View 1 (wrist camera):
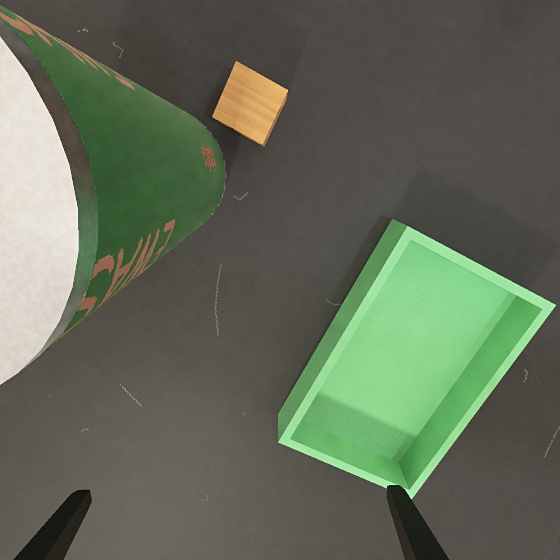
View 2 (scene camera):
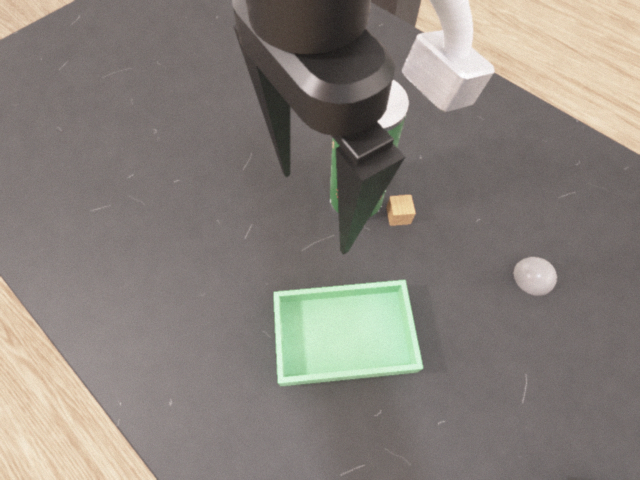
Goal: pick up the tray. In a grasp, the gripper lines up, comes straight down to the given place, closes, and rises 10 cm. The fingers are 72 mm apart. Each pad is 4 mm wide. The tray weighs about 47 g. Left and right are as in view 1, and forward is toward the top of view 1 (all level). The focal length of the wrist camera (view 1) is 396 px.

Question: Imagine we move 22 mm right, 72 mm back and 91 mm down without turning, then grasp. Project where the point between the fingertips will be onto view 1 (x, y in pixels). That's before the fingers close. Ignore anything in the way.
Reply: (302, 465)

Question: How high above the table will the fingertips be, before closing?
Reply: 9 mm

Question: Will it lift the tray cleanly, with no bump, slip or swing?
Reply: No
